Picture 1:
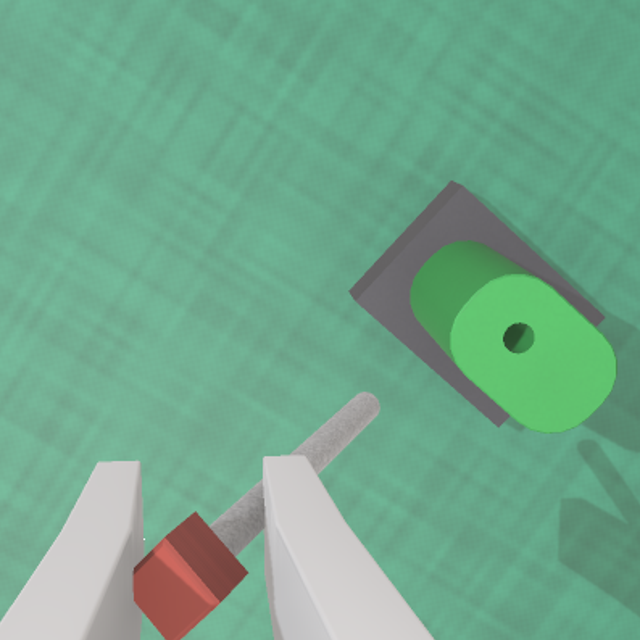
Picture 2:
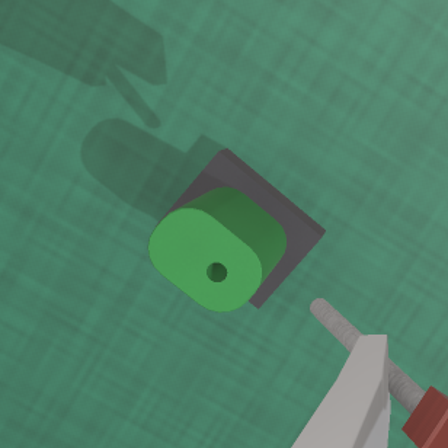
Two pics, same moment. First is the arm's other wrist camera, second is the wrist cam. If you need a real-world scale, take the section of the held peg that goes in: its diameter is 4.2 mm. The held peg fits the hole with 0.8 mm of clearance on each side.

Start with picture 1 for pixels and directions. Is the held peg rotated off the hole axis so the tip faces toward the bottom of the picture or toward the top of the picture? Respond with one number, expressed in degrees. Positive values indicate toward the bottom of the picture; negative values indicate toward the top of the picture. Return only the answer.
1

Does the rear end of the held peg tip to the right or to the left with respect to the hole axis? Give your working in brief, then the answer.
Tip at (367, 404)
50 mm back along its center line: (214, 549)
If it were straight, that would be at (458, 582)
The difference has a component of 235.7 px to the left
At about 9.98 px/mm, that's 235.7 / 9.98 = 23.6 mm
Its rear end leans asin(23.6 / 50) = 28° that way, so its tip points to the right
Answer: left

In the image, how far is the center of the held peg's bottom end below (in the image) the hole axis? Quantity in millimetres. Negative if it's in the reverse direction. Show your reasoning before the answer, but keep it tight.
Tip at (367, 404), hole at (518, 338)
Gap along the axis ≈ 30.1 mm
Pushed straight in, it lands at (337, 346)
Its miss has a component of 6.8 px toward the bottom of the picture
Scale that way ≈ 5.44 px/mm
Offset = 6.8 / 5.44 = 1.2 mm
Answer: 1.2
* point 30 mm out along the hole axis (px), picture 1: (585, 394)
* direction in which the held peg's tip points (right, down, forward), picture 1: [0.45, -0.14, 0.88]
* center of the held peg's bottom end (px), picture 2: (318, 306)
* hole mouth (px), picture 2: (216, 272)
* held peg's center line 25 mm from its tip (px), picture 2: (361, 347)
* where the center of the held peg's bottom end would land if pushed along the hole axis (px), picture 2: (335, 267)

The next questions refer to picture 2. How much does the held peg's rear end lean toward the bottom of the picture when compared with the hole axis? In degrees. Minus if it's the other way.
1

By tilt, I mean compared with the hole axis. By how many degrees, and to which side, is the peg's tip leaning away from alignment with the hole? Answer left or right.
28 degrees, left

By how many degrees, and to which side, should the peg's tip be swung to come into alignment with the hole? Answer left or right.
28 degrees, right
